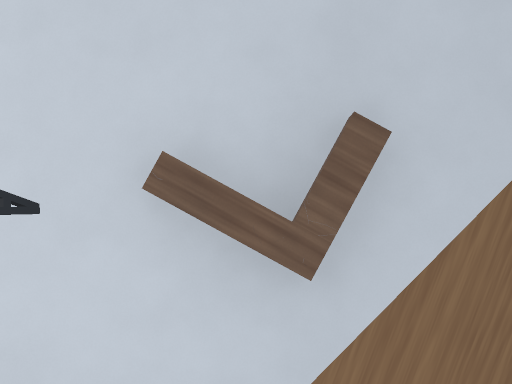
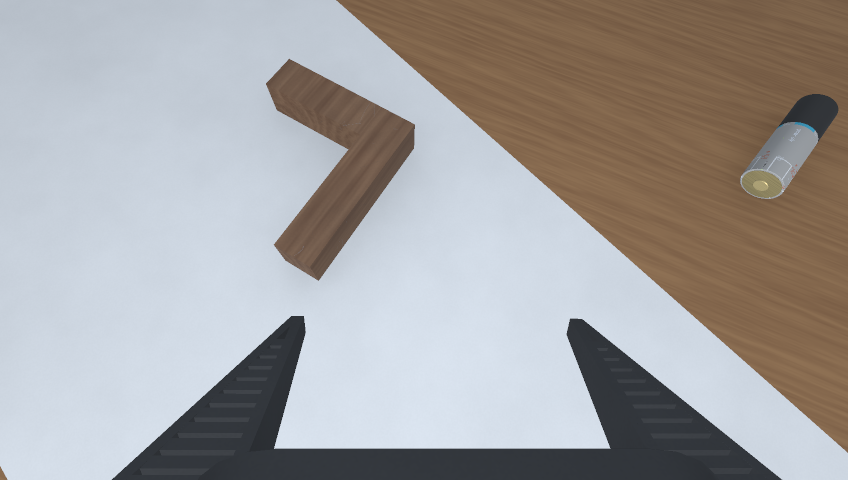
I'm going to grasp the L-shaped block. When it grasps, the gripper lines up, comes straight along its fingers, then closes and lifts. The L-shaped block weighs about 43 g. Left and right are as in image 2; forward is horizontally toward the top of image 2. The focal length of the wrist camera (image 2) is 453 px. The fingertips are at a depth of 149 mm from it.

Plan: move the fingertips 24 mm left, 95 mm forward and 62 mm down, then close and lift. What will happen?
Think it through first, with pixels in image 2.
Open fingertips: [301, 168] and [464, 171]
Their height above the table: 10 mm
Way in: clear.
The fingers overlap it by 23 mm from their tips.
Width at the pads: 29 mm
Once gripped, the pads press on it head-on.
Weight: about 43 g
Center of mass: [341, 157]
The pads can hold that.
Answer: It's held firmly, and lifts cleanly.
